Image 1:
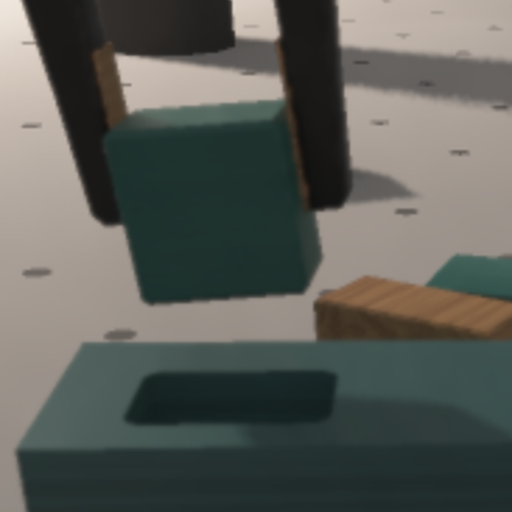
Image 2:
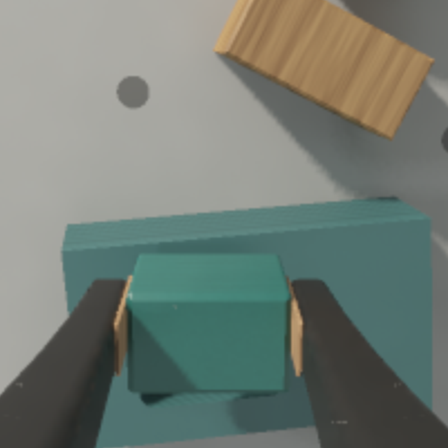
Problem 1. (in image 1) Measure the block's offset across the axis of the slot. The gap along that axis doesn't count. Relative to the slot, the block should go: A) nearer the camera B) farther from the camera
A

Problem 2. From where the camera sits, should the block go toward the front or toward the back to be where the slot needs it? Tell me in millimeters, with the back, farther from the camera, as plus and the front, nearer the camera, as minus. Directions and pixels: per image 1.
-14.8 mm

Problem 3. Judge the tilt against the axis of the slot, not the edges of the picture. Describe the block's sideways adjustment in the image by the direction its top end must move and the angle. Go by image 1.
Right, 6°

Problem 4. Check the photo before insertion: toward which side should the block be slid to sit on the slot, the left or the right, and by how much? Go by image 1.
The left, 1.7 mm

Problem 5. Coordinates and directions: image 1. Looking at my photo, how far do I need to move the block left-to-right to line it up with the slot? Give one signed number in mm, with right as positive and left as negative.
-1.7 mm
